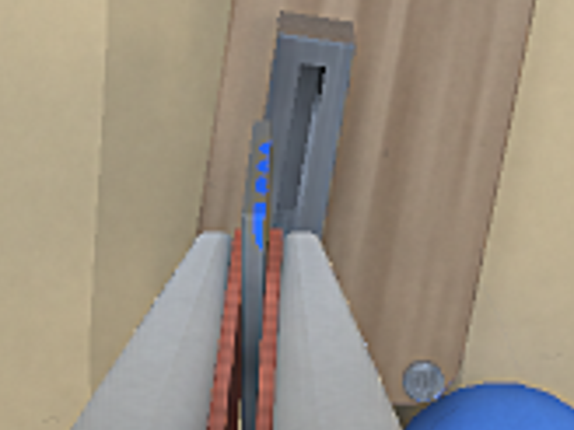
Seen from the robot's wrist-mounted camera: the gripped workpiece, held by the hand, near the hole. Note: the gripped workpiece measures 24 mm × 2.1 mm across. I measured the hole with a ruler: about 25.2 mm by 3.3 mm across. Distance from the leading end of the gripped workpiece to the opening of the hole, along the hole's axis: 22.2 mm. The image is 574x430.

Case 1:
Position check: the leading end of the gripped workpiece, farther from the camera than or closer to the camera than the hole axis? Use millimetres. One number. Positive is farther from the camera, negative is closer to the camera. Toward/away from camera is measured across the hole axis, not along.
0
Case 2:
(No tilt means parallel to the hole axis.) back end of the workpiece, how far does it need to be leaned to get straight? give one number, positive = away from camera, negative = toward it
+2.1°
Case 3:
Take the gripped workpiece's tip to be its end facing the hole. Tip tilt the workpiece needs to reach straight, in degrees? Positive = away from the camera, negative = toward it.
-2.1°
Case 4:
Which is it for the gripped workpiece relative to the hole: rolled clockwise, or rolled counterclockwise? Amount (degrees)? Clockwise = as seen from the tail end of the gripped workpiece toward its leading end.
Counterclockwise, 8.7 degrees
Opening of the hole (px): (297, 156)
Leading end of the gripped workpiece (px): (262, 220)
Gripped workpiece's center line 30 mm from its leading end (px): (253, 334)
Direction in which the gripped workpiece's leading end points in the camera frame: [0.00, -0.17, 0.98]
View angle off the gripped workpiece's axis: 19.9 degrees
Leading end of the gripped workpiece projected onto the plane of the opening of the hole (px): (268, 157)
